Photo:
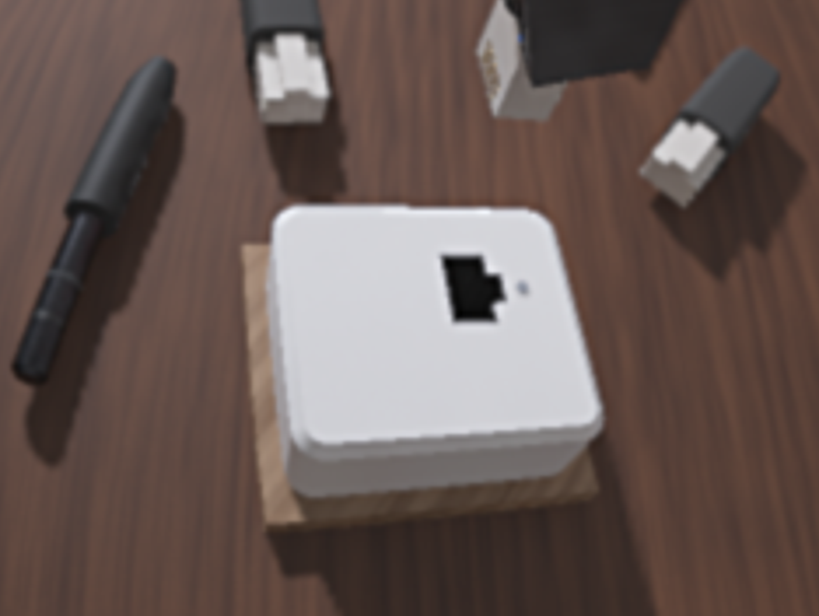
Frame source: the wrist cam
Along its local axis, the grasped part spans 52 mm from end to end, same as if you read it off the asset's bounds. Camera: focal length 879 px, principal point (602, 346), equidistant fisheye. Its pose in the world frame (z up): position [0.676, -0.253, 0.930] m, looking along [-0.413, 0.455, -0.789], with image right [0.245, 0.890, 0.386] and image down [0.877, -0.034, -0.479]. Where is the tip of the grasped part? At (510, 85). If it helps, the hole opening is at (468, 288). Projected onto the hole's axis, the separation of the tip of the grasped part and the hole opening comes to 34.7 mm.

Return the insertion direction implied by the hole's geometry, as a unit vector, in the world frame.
[0.00, 0.00, -1.00]

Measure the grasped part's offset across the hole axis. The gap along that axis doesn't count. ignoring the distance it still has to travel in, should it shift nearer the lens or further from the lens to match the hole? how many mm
nearer the lens, 5 mm

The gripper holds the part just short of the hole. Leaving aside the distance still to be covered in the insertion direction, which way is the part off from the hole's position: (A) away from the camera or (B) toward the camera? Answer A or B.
A

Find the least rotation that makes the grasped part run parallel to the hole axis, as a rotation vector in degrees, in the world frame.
[0, 1, 0]

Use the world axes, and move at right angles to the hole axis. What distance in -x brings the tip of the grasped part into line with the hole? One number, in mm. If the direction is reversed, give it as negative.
-7

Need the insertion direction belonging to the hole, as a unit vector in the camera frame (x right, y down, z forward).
[-0.39, 0.48, 0.79]

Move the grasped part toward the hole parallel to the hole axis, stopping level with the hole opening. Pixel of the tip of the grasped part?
(439, 247)
